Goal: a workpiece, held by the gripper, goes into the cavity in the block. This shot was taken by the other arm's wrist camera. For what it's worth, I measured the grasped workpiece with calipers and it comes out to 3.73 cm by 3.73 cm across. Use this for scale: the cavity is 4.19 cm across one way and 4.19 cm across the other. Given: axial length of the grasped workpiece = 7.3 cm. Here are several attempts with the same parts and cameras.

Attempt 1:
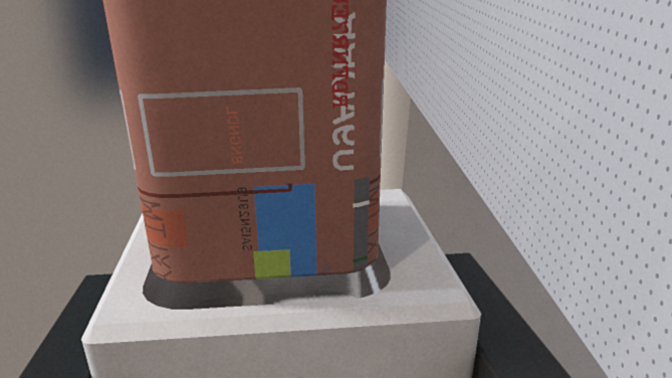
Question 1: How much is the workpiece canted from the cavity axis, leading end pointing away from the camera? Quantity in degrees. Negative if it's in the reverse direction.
0.0

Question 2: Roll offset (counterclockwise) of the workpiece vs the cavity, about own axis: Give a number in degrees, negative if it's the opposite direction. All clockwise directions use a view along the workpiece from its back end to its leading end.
0.0
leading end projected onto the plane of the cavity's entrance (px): [267, 245]
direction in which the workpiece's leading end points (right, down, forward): [0.03, 0.88, 0.48]
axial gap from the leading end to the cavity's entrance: 3 mm

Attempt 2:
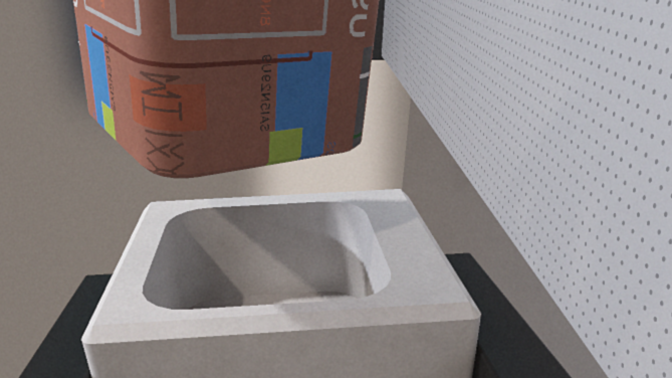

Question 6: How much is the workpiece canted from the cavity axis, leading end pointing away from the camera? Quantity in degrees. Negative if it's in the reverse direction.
+3.6

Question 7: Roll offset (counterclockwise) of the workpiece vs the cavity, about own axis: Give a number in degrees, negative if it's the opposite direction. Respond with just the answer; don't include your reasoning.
+29.3
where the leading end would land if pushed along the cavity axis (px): [234, 245]
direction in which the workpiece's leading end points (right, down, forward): [-0.07, 0.85, 0.52]
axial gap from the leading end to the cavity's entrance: 22 mm

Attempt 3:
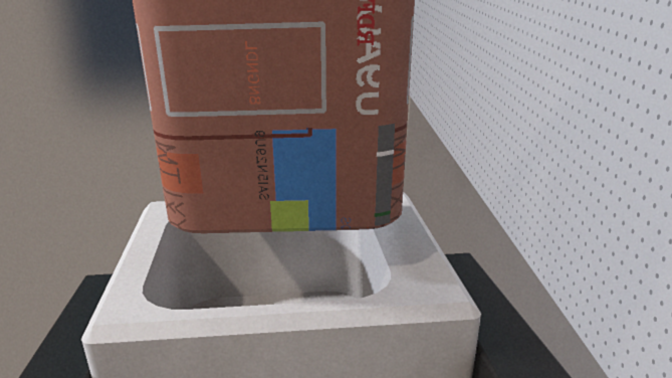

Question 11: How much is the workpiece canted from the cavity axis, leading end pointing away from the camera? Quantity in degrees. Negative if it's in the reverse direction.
+0.6

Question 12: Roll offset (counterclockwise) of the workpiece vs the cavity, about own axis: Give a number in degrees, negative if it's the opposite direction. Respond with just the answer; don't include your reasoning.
-4.0
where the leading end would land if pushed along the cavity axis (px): [290, 244]
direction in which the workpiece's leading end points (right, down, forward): [0.03, 0.87, 0.49]
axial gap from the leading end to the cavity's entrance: 11 mm

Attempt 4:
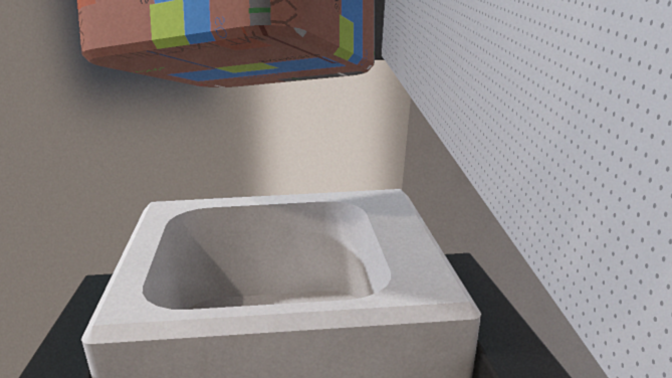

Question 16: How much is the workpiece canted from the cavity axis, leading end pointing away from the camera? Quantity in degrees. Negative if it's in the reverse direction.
-18.4

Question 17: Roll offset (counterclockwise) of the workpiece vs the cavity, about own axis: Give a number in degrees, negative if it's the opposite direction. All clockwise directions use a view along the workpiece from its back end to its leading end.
-29.5
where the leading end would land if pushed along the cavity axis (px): [253, 243]
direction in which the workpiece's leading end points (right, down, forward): [0.02, 0.98, 0.18]
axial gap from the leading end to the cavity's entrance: 32 mm
